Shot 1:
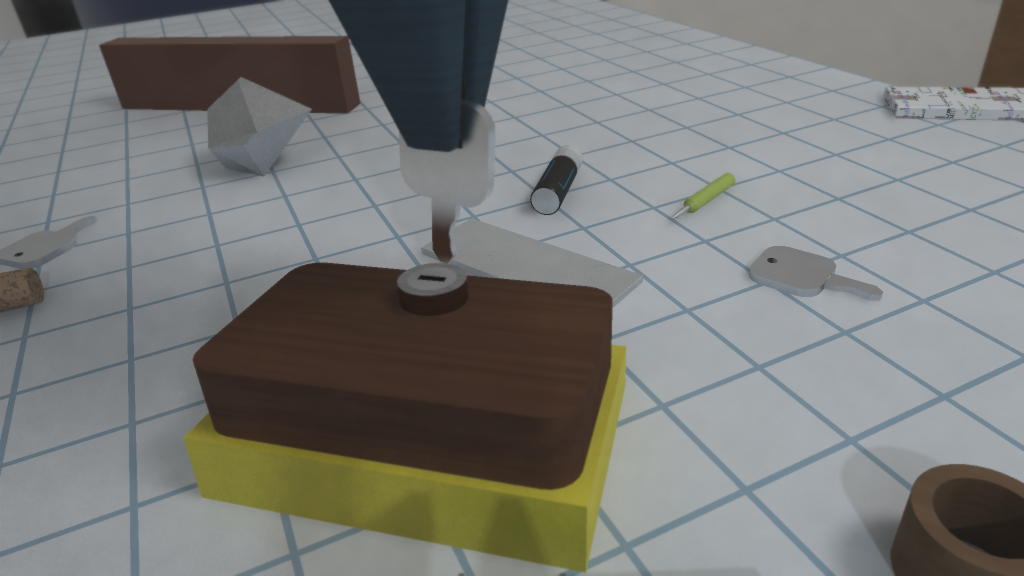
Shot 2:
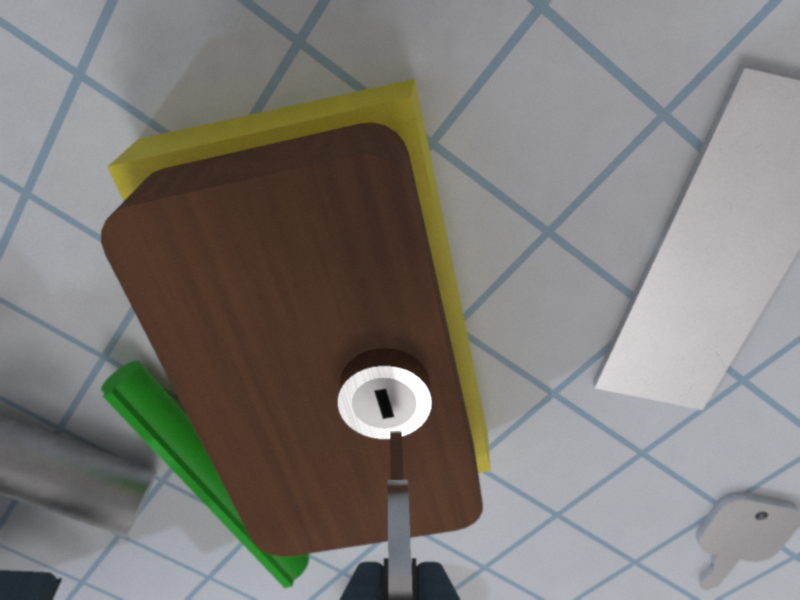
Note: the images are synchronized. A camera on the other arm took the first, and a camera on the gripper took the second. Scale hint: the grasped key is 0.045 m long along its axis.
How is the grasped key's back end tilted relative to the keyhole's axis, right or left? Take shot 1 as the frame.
right

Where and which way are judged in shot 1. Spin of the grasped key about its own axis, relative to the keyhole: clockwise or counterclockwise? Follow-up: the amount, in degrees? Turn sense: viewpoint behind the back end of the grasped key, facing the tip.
13° clockwise

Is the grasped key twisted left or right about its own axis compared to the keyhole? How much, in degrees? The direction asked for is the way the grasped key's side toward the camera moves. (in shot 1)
13° left

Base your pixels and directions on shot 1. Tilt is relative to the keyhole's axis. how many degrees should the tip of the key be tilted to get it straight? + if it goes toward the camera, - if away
+2°

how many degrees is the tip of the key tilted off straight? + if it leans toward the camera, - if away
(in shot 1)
-2°

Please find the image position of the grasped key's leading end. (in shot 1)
[446, 261]

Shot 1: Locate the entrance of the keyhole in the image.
[432, 278]

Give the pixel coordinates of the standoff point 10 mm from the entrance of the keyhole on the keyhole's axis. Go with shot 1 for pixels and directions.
[428, 246]

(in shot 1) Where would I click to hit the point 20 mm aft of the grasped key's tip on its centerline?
[446, 193]

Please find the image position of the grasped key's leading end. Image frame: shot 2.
[395, 434]

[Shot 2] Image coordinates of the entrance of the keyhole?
[384, 403]

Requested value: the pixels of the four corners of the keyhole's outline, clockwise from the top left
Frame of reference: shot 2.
[373, 390], [386, 388], [394, 417], [382, 419]

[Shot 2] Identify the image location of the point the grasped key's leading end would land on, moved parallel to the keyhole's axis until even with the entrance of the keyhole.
[395, 417]

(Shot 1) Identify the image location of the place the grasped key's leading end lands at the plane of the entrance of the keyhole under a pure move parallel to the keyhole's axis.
[448, 277]

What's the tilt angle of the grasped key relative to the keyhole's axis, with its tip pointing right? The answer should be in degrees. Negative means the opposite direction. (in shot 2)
-1
